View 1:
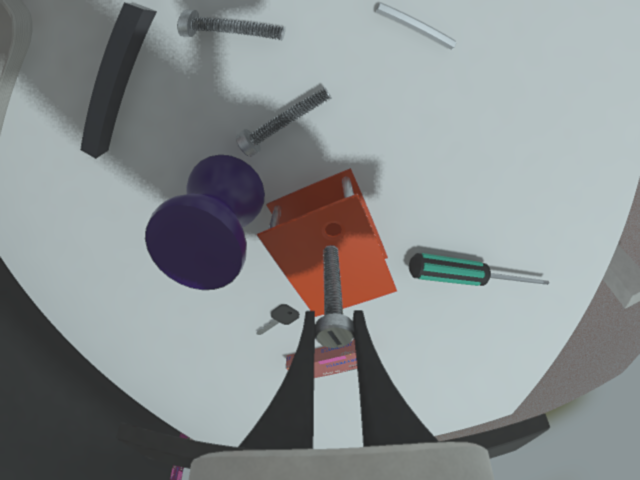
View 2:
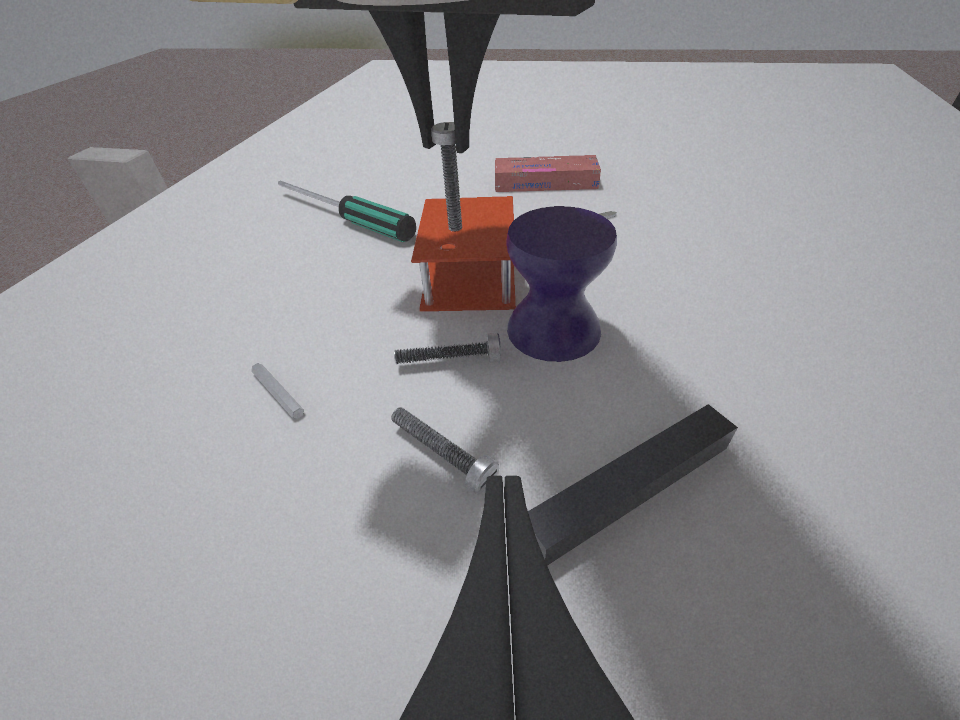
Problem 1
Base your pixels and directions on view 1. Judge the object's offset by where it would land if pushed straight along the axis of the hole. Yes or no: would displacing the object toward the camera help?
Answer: Yes
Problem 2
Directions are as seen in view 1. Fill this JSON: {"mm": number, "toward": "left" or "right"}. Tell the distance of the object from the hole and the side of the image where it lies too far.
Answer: {"mm": 2.0, "toward": "left"}
